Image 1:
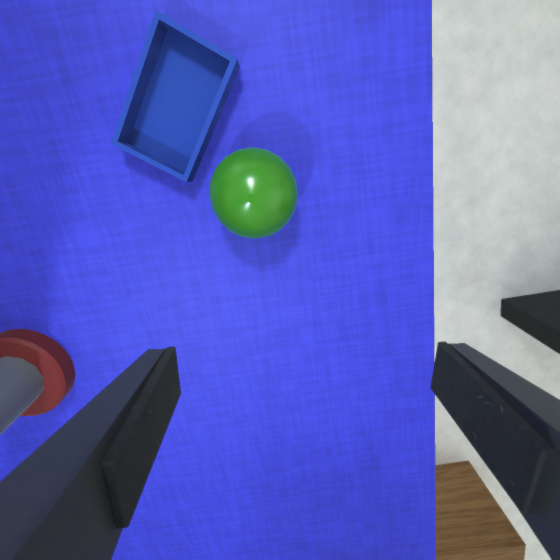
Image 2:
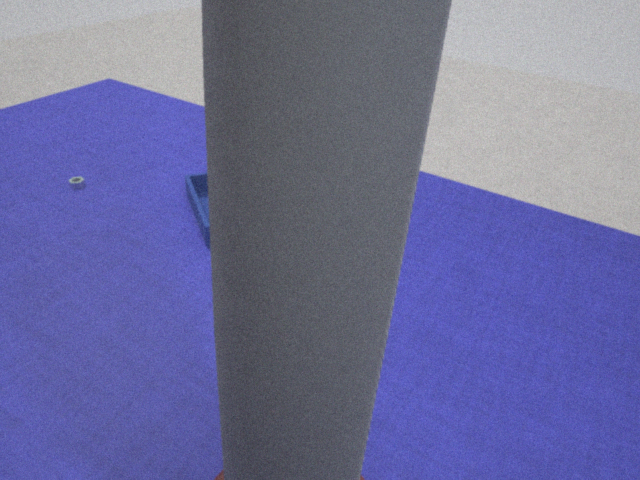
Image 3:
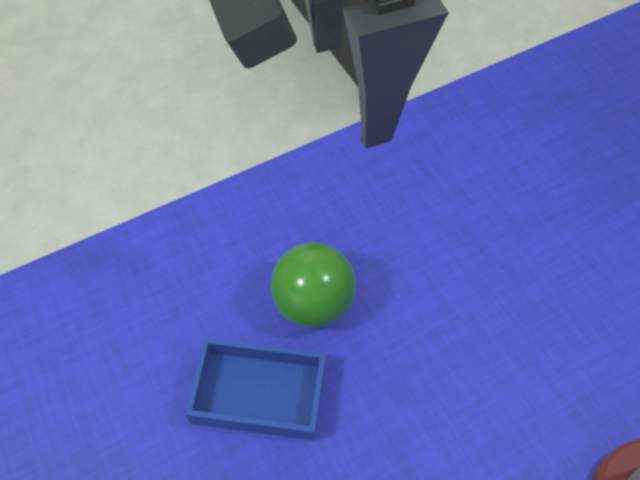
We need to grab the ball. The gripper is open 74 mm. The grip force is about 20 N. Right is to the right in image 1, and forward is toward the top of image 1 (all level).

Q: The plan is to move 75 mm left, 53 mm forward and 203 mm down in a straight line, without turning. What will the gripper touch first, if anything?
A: The ball
